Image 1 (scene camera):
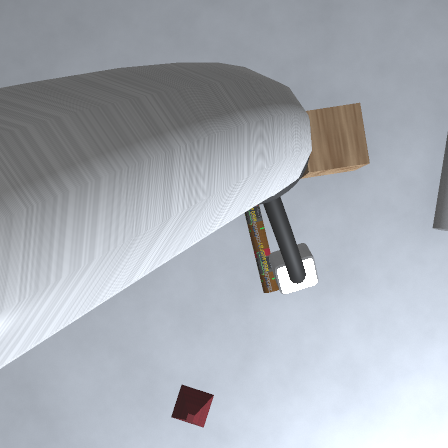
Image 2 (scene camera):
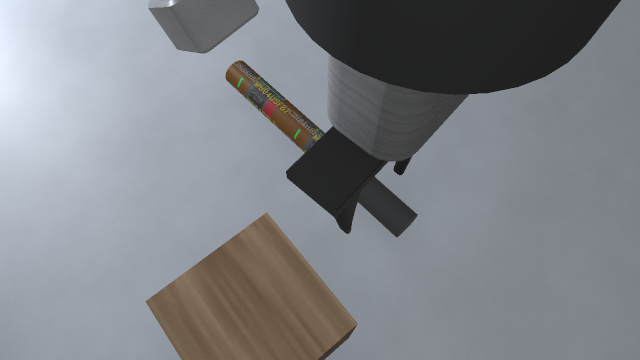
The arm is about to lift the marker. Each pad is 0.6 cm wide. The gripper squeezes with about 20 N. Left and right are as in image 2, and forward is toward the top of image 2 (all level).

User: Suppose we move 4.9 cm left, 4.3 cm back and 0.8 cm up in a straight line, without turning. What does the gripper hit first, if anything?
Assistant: The marker
